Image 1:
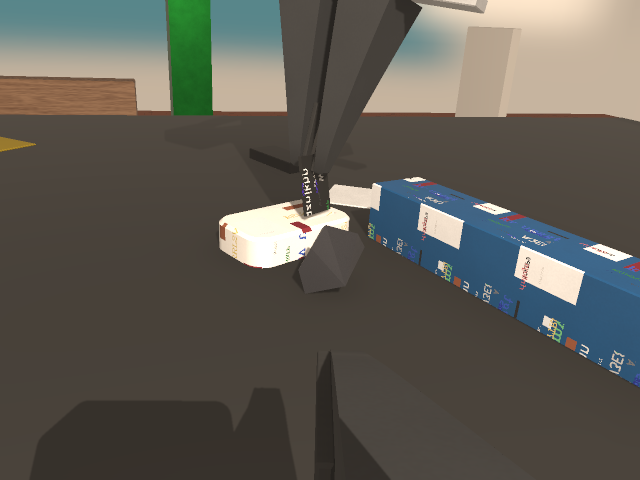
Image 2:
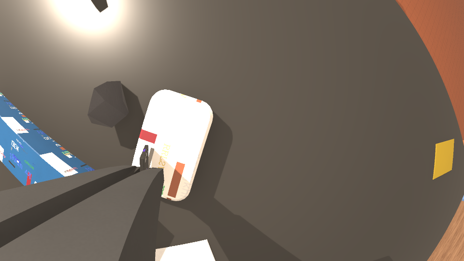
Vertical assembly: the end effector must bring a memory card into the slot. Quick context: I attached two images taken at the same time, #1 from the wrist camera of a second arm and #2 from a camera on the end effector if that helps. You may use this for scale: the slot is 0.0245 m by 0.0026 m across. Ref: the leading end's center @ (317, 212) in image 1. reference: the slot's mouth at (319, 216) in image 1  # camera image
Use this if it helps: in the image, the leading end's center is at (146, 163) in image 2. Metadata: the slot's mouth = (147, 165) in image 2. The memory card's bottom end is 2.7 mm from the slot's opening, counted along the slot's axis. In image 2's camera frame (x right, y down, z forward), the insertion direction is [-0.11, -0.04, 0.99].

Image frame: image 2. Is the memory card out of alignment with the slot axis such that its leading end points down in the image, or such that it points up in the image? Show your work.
Leading end at (146, 163)
10 mm back along its center line: (145, 168)
If it were straight, that would be at (142, 166)
The difference has a component of 1.5 px down in the image
At about 1.66 px/mm, that's 1.5 / 1.66 = 0.9 mm
Its tail end leans asin(0.9 / 10) = 5° that way, so its leading end points up in the image
Final answer: Up
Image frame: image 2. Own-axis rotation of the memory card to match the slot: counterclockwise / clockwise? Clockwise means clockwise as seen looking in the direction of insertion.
Clockwise
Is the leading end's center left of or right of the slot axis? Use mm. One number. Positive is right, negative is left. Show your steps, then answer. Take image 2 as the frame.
Leading end at (146, 163), slot at (147, 165)
Gap along the axis ≈ 2.7 mm
Pushed straight in, it lands at (148, 162)
Its miss has a component of 0.3 px right
Scale that way ≈ 1.44 px/mm
Offset = 0.3 / 1.44 = 0.2 mm
Final answer: 0.2
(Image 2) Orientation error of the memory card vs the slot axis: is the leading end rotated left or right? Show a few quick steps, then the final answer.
Leading end at (146, 163)
10 mm back along its center line: (145, 168)
If it were straight, that would be at (142, 166)
The difference has a component of 3.4 px right
At about 1.57 px/mm, that's 3.4 / 1.57 = 2.2 mm
Its tail end leans asin(2.2 / 10) = 13° that way, so its leading end points left
Final answer: Left
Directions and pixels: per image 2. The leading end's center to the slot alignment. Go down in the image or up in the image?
Down
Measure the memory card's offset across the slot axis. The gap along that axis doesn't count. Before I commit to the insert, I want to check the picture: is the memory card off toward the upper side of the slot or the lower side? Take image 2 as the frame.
It's off toward the upper side in the picture.
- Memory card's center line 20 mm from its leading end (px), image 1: (314, 176)
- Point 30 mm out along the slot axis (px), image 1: (322, 163)
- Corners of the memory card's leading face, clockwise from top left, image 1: (303, 216), (327, 208), (330, 208), (307, 216)
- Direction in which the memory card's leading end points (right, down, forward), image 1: [0.10, 0.98, 0.19]
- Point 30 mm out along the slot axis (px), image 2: (131, 177)
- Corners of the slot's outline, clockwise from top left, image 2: (150, 147), (154, 148), (145, 183), (142, 182)
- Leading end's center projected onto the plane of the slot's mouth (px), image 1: (317, 217)
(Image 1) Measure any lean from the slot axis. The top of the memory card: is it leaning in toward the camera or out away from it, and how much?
Out away from the camera, 11 degrees
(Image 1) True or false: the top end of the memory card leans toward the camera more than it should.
False
